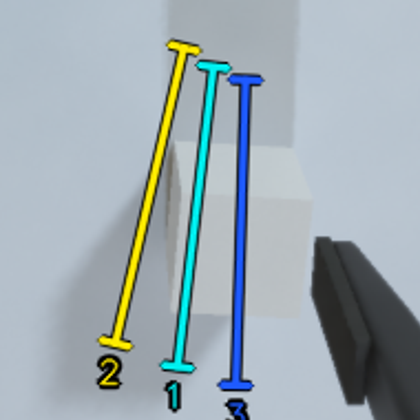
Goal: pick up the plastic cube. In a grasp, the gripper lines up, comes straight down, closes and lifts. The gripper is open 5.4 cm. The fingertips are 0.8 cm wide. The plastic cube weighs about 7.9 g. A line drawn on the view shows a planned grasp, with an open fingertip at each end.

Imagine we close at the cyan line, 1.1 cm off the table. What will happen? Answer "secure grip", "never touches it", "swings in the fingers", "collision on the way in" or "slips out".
secure grip
